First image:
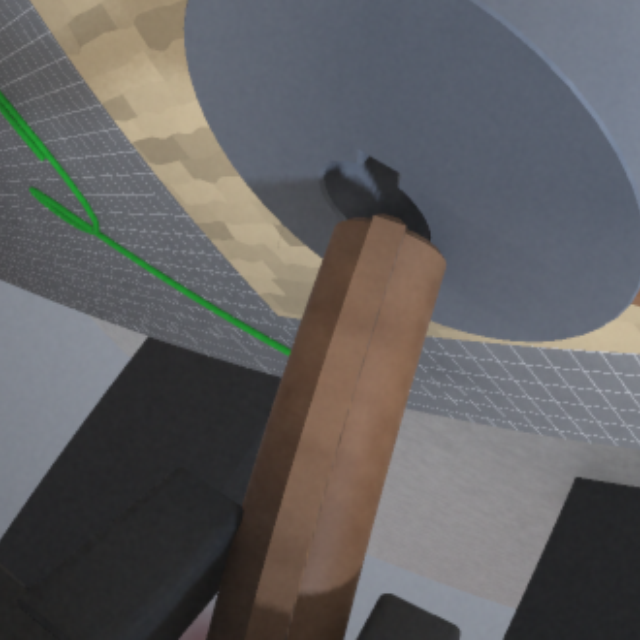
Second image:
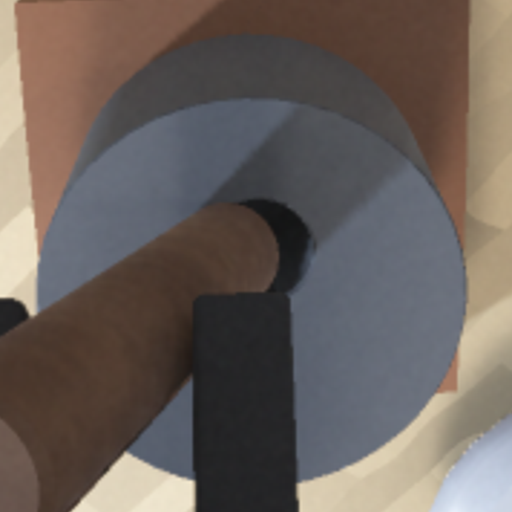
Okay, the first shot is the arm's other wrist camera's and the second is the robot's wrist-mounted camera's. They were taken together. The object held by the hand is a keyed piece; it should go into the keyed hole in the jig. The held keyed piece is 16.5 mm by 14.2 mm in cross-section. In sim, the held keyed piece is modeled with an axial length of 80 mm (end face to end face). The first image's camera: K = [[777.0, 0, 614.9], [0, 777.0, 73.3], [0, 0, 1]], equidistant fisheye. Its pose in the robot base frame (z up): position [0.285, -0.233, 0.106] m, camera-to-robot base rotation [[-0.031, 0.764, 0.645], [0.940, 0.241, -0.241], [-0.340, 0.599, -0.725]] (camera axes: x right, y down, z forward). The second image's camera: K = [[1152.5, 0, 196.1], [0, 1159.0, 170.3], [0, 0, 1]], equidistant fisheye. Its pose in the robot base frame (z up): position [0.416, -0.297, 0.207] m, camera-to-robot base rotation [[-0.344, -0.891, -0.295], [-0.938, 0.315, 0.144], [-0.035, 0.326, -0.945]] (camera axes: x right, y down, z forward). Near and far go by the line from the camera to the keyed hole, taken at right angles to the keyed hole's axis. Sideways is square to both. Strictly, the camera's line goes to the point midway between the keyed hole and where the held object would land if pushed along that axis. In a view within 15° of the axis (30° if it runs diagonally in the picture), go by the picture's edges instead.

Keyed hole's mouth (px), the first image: (373, 210)
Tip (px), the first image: (392, 241)
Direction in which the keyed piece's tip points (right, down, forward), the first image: [0.18, -0.80, 0.57]
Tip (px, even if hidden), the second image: (228, 253)
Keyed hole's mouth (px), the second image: (258, 252)
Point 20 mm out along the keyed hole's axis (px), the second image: (260, 317)
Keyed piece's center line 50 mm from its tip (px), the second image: (102, 360)
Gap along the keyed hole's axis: 2 mm
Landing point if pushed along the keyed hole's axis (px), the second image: (228, 247)
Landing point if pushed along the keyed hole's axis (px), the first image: (400, 229)
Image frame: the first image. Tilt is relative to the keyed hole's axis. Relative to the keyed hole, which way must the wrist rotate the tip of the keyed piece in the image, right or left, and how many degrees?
Right, 15 degrees
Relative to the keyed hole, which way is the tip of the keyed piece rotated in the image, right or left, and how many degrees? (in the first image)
Left, 15 degrees
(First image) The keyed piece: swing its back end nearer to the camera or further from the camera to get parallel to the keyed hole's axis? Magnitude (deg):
Nearer, 8°
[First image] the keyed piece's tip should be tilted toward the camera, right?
no
